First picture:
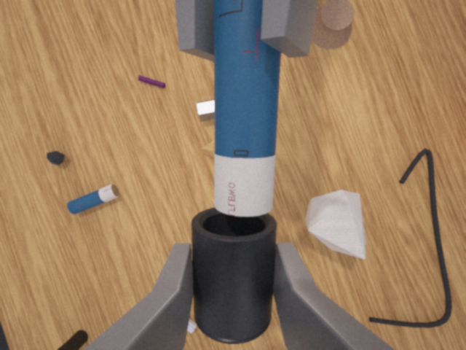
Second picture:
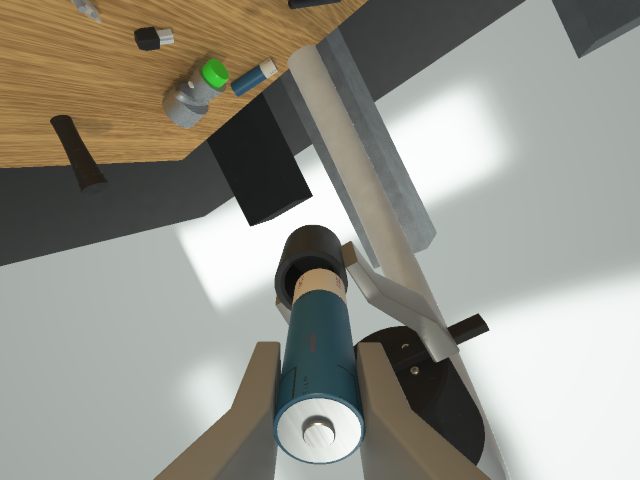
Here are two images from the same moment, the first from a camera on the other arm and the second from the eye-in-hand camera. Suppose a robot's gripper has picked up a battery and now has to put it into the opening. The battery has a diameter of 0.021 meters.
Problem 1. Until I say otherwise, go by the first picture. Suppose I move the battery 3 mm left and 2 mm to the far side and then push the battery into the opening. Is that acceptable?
Yes. It's already straight, so go ahead.
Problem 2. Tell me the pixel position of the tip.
[243, 206]
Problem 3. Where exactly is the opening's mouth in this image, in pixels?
[234, 219]
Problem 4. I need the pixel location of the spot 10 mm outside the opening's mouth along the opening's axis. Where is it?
[234, 194]
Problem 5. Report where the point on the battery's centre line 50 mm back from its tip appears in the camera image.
[247, 56]
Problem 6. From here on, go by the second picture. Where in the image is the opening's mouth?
[310, 284]
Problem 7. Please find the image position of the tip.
[319, 291]
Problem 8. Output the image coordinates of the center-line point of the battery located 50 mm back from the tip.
[319, 371]
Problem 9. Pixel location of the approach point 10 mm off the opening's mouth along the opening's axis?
[310, 295]
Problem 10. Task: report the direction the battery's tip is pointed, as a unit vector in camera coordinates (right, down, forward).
[0.02, -0.33, 0.94]
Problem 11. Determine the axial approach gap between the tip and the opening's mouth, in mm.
6 mm
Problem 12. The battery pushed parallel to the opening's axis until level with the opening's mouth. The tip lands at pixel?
[319, 284]
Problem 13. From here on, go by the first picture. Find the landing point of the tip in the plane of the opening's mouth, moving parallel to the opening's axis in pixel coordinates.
[242, 222]
